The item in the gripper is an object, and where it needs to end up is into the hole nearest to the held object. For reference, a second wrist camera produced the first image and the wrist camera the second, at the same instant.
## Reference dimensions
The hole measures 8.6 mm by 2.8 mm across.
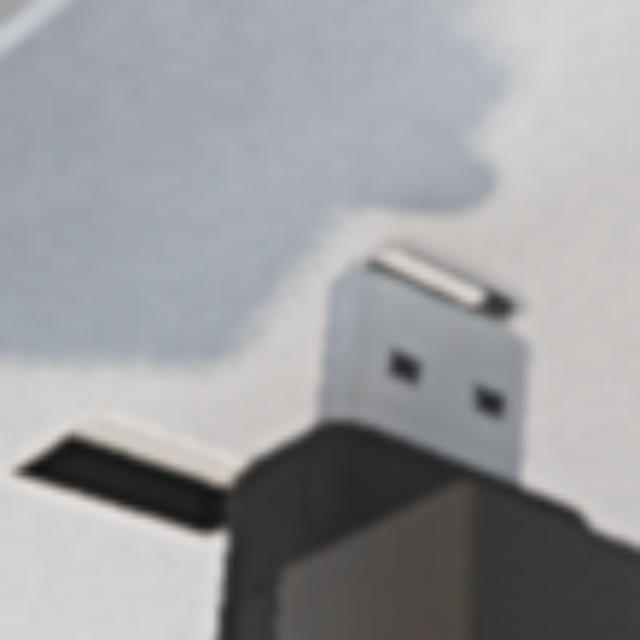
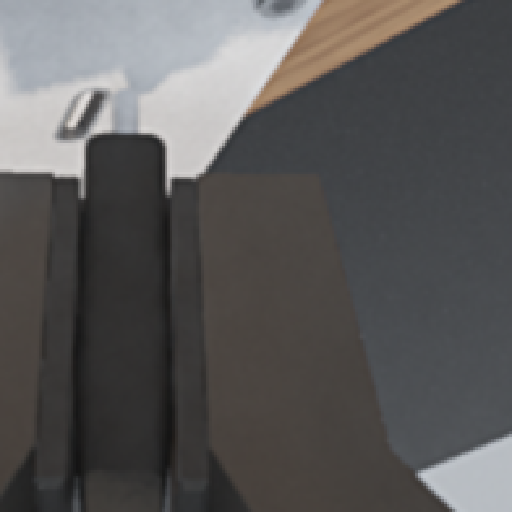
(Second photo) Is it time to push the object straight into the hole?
Not yet. Tilt the object's tail end 12 deg right and 17 deg farther from the camera, pivoting on its tip. Turn it 17 deg clockwise, as seen from its tail end. Shift the object 3.7 mm left and 3.3 mm farther from the camera. Then guide it straight in.
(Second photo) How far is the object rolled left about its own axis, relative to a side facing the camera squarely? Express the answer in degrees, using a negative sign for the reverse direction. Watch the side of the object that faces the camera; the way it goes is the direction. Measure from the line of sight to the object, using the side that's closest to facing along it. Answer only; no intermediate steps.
0
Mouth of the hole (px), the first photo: (436, 293)
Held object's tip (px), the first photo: (432, 311)
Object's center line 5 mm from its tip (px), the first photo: (422, 440)
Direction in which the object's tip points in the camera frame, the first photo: [0.06, -0.93, 0.36]
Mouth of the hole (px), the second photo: (82, 115)
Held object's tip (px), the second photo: (125, 120)
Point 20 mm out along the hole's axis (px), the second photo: (134, 317)
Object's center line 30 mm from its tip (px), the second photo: (122, 417)
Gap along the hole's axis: 3.5 mm
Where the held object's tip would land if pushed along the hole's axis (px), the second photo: (116, 88)
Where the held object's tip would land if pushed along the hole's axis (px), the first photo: (404, 230)
